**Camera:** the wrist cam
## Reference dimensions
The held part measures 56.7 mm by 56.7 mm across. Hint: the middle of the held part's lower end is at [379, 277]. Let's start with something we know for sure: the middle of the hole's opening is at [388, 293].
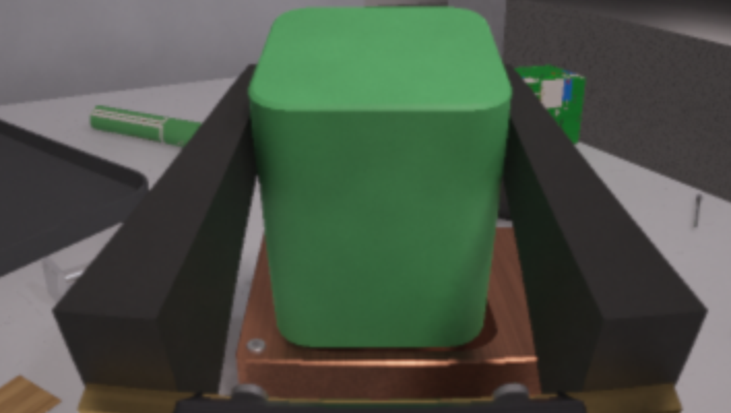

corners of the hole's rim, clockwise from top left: [295, 245], [469, 247], [505, 349], [281, 350]
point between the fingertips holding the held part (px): [379, 84]
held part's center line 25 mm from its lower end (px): [379, 210]
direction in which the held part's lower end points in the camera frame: [0.00, 0.88, 0.48]
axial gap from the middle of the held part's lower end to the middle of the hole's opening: 8.7 mm
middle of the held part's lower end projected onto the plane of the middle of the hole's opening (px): [378, 301]
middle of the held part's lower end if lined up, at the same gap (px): [389, 269]
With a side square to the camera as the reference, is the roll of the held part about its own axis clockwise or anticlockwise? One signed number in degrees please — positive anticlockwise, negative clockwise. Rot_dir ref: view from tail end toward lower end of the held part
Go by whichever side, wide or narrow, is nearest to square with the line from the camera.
0.0
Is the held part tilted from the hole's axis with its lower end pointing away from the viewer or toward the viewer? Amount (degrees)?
12.8° away
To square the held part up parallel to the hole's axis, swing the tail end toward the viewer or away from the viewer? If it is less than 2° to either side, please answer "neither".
away
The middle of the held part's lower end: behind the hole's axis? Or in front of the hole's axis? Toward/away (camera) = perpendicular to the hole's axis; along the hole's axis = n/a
in front
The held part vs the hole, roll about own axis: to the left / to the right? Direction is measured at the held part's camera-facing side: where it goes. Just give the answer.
left
